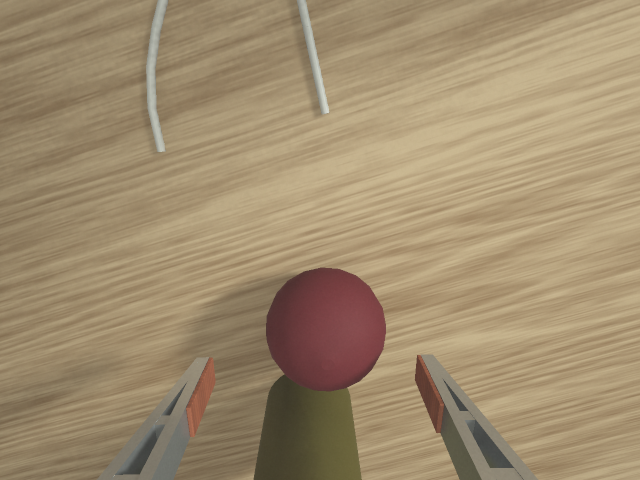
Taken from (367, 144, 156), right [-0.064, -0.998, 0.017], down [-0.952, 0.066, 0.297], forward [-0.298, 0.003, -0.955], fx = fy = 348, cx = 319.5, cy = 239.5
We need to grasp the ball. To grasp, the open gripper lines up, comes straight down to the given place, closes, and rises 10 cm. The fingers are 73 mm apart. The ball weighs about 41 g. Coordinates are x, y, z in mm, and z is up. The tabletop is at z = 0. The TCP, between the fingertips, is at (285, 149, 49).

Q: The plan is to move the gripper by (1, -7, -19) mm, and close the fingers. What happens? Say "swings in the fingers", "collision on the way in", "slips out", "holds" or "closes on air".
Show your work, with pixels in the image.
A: Open fingertips: (243, 336) and (419, 334)
Their height above the table: 31 mm
Way in: clear.
The fingers overlap it by 20 mm from their tips.
Width at the pads: 48 mm
Once gripped, the pads press on it about 10° from head-on.
Weight: about 41 g
Center of mass: (325, 326), 1 mm horizontally from the middle of where it's gripped
The pads can hold that.
Answer: holds
